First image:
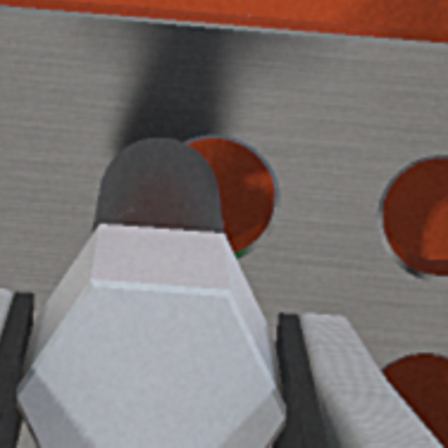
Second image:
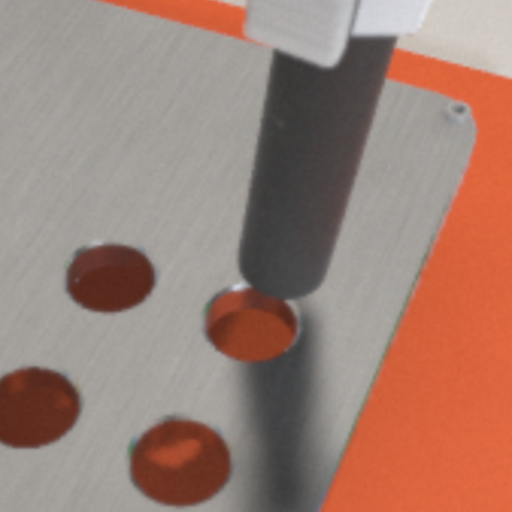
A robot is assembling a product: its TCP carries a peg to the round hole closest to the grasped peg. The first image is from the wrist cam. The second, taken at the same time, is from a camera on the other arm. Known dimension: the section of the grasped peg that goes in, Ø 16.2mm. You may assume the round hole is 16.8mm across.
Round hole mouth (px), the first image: (215, 198)
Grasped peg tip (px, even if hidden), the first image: (159, 195)
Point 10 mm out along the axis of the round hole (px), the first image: (213, 224)
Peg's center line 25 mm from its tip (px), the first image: (157, 243)
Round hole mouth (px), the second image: (251, 321)
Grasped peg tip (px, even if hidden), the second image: (281, 267)
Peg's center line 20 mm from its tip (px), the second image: (299, 191)
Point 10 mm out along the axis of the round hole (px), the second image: (253, 285)
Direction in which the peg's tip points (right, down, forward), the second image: [-0.08, 0.46, 0.88]
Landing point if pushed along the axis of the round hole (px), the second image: (278, 296)
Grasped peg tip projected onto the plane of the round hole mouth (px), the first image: (162, 176)
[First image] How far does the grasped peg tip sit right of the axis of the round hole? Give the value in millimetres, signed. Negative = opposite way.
-7.6
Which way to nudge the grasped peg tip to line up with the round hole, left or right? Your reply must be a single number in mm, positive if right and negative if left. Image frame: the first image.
+7.6
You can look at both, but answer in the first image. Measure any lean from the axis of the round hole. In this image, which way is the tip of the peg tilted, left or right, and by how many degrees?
Left, 2 degrees
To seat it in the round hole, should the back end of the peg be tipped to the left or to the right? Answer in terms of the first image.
left
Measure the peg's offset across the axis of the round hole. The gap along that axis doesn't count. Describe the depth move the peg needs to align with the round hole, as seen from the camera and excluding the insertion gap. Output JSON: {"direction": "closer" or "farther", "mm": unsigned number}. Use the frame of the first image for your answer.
{"direction": "farther", "mm": 2.1}
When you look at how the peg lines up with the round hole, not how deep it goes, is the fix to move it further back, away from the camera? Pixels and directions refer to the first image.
Yes
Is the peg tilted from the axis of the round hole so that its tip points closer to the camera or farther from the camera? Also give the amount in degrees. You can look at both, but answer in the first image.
6° farther
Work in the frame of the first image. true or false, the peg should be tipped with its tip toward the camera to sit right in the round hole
true
